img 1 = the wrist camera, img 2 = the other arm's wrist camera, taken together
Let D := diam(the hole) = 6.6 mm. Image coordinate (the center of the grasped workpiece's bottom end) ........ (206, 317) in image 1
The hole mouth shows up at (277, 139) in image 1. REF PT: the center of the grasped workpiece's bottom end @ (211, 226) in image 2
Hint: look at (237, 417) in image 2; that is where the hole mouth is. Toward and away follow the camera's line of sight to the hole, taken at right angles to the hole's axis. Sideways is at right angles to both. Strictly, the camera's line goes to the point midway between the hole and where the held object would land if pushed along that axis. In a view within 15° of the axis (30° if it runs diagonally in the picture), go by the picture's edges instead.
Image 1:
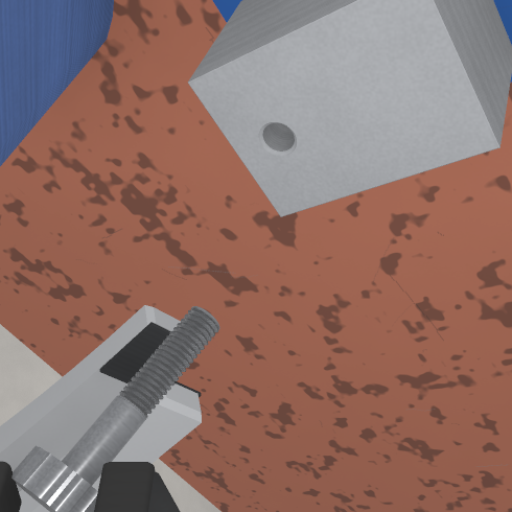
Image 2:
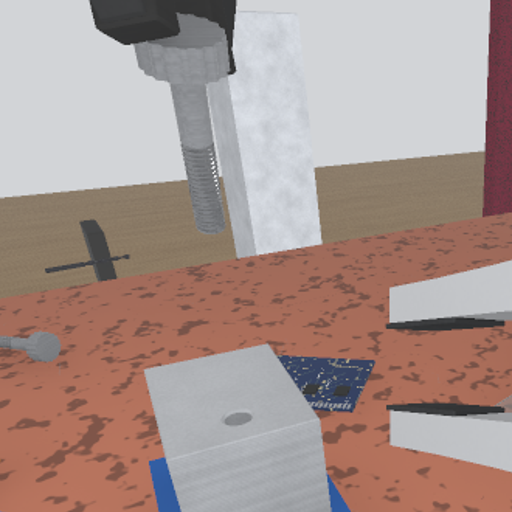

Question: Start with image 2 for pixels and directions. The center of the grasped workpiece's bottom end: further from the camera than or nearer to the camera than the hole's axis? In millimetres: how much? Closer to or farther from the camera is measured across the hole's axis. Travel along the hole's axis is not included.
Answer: further, 0.2 mm
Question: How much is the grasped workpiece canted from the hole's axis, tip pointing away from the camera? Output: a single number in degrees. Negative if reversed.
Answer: +22
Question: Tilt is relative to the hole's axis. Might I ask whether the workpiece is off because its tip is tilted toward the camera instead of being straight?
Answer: No
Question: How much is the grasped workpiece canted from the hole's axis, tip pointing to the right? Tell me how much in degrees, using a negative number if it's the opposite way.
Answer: -1
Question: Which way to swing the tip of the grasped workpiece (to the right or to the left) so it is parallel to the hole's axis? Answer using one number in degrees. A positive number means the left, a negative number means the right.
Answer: -1
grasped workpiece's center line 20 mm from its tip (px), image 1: (127, 412)
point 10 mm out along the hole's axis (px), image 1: (263, 169)
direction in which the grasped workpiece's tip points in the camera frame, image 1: [0.57, -0.73, 0.38]
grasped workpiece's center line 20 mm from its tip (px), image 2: (196, 136)
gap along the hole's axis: 47.3 mm
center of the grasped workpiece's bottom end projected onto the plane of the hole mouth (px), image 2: (248, 414)
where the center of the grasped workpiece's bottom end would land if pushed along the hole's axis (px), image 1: (283, 149)
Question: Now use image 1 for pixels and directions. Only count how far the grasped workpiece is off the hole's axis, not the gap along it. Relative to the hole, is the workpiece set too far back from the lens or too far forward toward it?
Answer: Too far back from the lens, 1.6 mm.
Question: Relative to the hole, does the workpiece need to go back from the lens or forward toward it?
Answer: Forward toward the lens, 1.6 mm.
